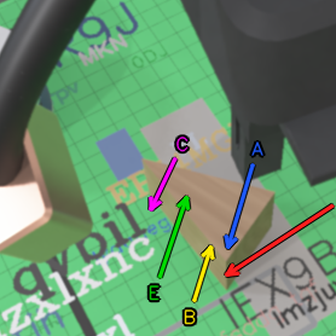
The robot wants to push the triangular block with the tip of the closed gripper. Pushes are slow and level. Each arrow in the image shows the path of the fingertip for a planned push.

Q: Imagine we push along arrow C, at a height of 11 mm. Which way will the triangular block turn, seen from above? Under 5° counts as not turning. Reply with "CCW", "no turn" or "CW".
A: CCW
